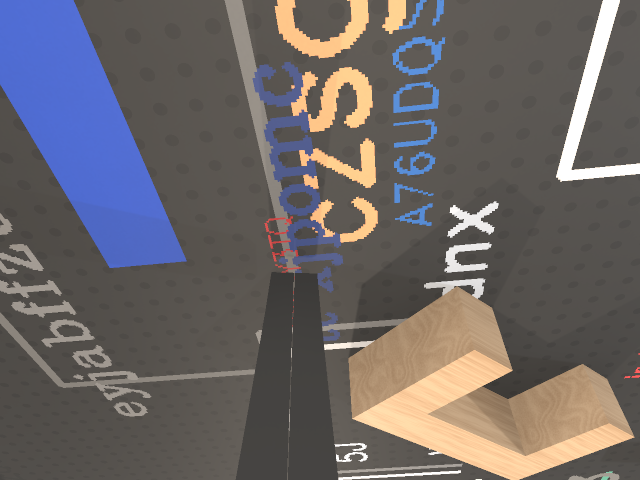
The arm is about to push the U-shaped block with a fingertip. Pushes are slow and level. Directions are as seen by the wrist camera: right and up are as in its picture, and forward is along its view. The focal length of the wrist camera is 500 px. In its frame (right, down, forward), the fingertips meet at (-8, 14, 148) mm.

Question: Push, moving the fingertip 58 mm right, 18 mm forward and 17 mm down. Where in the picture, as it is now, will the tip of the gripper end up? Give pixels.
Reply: (470, 336)

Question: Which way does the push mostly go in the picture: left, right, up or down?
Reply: right

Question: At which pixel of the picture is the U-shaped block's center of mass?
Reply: (476, 403)

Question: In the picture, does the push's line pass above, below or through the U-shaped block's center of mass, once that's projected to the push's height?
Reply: Above it

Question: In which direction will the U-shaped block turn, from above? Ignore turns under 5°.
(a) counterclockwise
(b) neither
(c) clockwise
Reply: c
